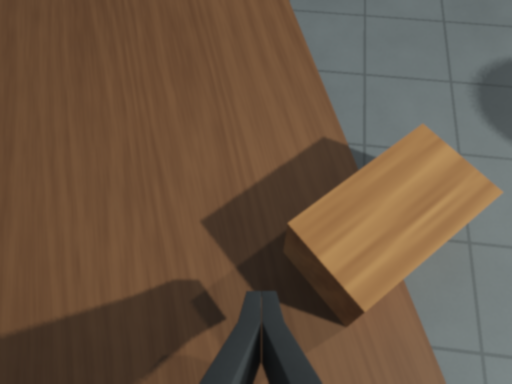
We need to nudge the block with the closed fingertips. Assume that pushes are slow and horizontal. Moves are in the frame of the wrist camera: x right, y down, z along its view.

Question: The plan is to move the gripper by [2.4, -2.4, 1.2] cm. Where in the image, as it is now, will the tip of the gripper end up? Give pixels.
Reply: [323, 239]

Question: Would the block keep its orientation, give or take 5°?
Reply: No

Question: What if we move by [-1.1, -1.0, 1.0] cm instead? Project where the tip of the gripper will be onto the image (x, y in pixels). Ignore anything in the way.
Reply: [232, 277]

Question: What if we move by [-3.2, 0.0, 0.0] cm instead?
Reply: [170, 310]

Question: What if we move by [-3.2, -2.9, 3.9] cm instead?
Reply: [189, 219]

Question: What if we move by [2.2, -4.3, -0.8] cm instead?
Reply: [327, 186]

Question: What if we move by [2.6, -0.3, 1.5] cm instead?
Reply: [328, 291]

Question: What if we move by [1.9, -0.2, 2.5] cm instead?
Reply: [305, 287]
